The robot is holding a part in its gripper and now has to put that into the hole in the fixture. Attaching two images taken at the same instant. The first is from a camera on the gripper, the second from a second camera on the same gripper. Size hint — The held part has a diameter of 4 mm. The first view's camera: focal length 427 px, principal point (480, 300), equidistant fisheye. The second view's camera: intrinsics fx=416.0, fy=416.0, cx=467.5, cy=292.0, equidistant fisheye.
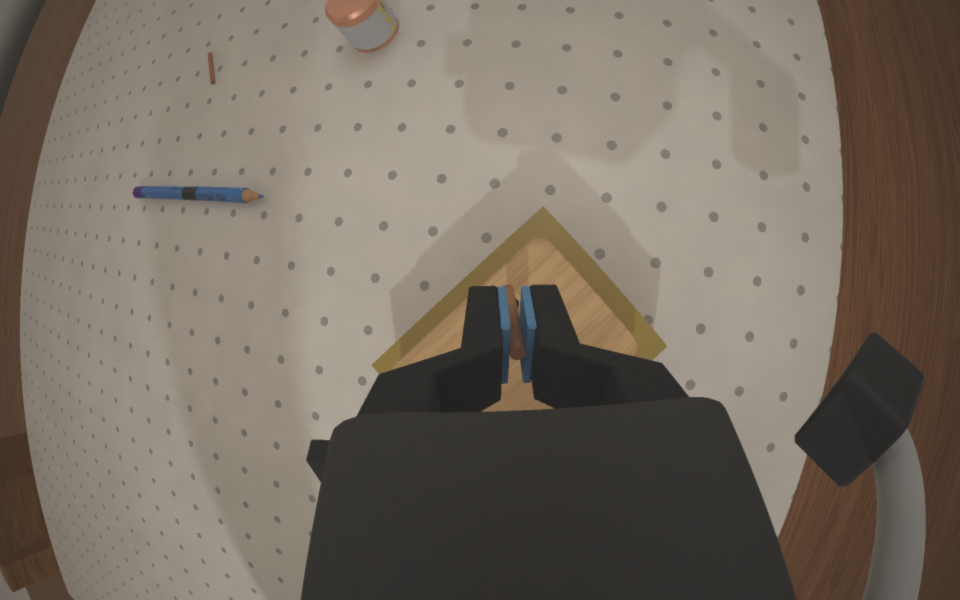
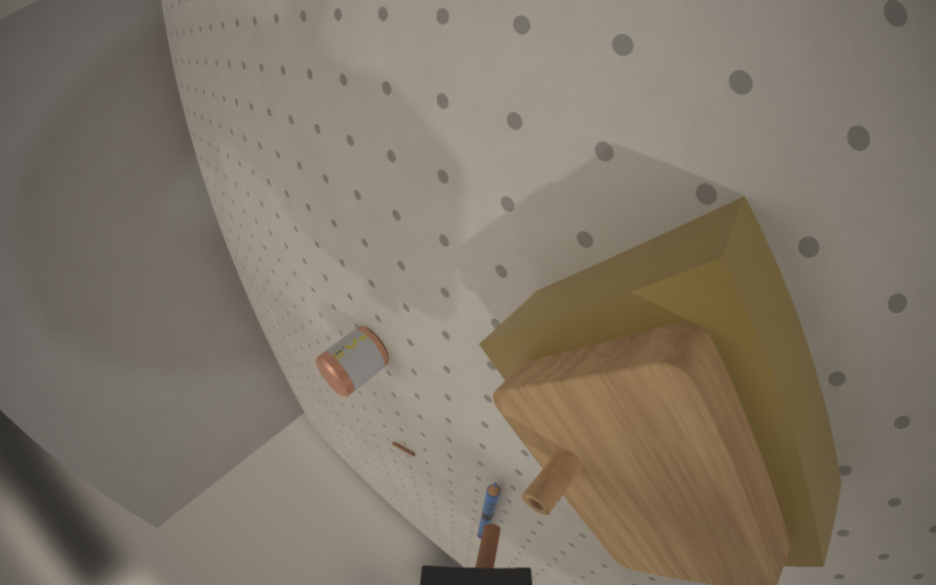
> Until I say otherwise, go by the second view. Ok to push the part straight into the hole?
Not yet. Swing the part's back end 26.1° left and 19.4° farther from the camera, pivoting on its tip. Move the part 4 mm right and 1 mm closer to the camera. Then slide it straight in.
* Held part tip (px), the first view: (507, 290)
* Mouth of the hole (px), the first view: (512, 304)
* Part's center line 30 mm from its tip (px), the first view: (516, 346)
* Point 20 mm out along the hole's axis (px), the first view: (504, 304)
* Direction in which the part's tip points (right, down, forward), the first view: [-0.02, -0.50, 0.87]
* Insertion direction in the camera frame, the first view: [0.19, 0.00, 0.98]
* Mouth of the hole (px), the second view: (535, 504)
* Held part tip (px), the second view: (492, 528)
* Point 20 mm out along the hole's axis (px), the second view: (481, 566)
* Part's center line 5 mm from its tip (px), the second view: (488, 545)
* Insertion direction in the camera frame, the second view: [0.65, -0.51, 0.57]
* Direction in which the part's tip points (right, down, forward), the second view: [0.19, -0.45, 0.87]
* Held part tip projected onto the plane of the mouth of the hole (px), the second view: (520, 495)
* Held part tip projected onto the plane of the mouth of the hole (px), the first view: (511, 290)

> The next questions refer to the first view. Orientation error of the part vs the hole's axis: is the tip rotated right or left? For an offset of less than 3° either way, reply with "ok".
Left

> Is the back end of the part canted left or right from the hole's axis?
Right
